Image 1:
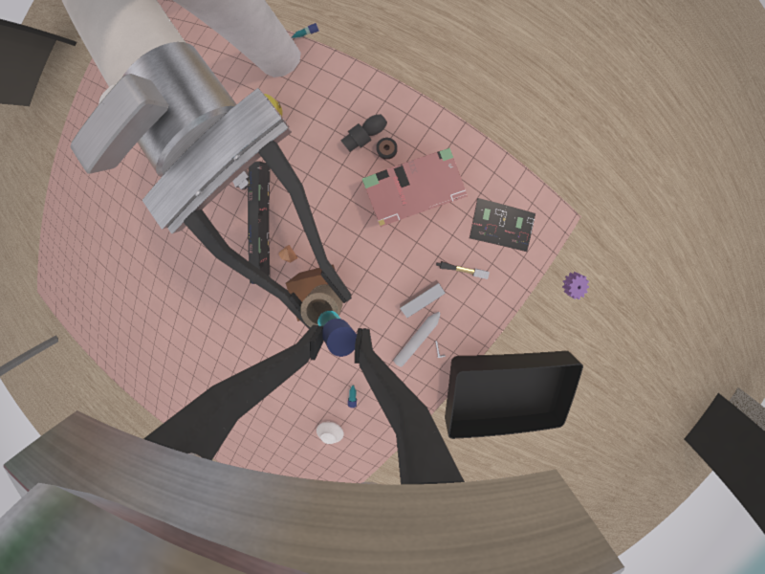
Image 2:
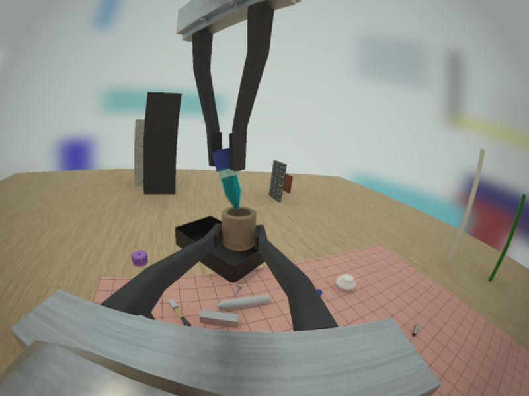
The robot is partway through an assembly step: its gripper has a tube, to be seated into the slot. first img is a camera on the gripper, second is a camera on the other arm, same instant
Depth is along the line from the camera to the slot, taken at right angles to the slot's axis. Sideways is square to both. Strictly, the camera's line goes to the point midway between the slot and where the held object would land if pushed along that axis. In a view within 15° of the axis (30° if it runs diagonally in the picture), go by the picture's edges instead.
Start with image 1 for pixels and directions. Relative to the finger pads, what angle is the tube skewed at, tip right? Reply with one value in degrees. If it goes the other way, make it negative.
-20.7
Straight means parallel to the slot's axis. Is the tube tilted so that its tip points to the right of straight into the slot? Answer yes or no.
no
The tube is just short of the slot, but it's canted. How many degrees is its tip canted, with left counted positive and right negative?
+18.1°
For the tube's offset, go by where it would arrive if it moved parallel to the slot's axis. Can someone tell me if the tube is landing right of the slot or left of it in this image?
It's landing right of it.
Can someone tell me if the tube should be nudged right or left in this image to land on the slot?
It should be nudged left.
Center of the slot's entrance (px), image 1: (319, 311)
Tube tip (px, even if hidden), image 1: (324, 315)
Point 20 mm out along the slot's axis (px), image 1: (313, 322)
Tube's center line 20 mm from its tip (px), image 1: (331, 325)
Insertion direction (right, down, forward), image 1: [-0.02, -0.22, 0.97]
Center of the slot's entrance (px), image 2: (239, 212)
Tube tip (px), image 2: (237, 209)
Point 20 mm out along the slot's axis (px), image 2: (239, 185)
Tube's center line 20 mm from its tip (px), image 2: (230, 183)
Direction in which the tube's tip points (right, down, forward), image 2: [0.23, 0.97, 0.09]
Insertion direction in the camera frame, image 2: [-0.05, 0.95, 0.31]
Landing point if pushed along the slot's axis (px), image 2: (237, 210)
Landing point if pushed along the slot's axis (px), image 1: (325, 314)
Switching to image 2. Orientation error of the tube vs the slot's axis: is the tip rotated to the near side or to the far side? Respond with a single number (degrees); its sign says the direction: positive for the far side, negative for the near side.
-14.5
